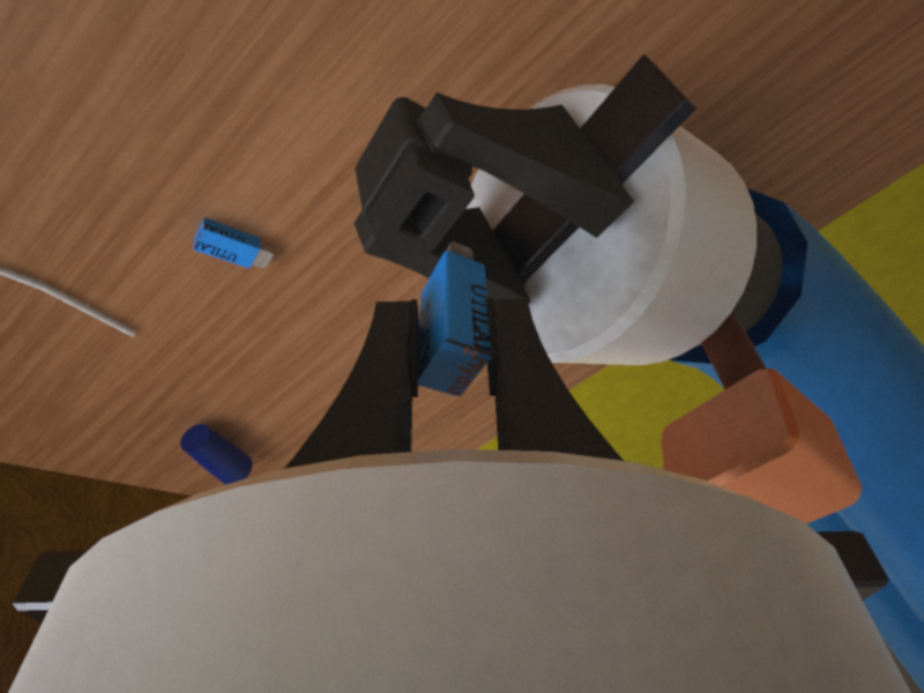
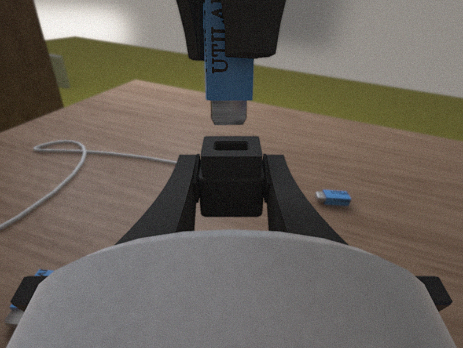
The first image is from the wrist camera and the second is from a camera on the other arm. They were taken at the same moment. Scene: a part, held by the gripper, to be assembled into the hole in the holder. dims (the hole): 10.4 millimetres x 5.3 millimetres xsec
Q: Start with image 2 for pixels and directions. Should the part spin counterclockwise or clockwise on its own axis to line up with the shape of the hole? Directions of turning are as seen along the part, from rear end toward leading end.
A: clockwise

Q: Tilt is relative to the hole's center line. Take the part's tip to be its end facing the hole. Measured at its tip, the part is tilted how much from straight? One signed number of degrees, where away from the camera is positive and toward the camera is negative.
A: -14°

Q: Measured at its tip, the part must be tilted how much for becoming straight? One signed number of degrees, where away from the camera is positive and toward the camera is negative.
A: +14°

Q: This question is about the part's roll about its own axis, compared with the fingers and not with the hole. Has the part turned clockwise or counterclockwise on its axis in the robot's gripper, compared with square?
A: clockwise

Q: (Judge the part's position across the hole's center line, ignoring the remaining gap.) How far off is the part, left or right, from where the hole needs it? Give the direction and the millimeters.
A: 1.0 mm left

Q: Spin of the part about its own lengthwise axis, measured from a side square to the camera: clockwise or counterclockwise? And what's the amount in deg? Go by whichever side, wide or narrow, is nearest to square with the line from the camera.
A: 8° counterclockwise

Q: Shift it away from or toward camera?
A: Away

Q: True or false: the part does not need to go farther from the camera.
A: False
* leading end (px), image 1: (451, 260)
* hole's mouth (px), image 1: (423, 216)
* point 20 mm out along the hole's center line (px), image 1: (443, 287)
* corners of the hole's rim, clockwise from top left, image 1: (426, 193), (448, 202), (421, 238), (400, 230)
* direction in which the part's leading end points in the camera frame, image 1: [-0.03, -0.72, 0.70]
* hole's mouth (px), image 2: (231, 145)
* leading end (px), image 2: (228, 123)
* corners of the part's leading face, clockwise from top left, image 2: (213, 123), (241, 122), (243, 124), (214, 125)
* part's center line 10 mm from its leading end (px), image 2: (228, 87)
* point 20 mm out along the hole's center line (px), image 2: (231, 82)
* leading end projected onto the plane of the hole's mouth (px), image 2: (228, 153)
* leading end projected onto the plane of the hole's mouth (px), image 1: (441, 228)
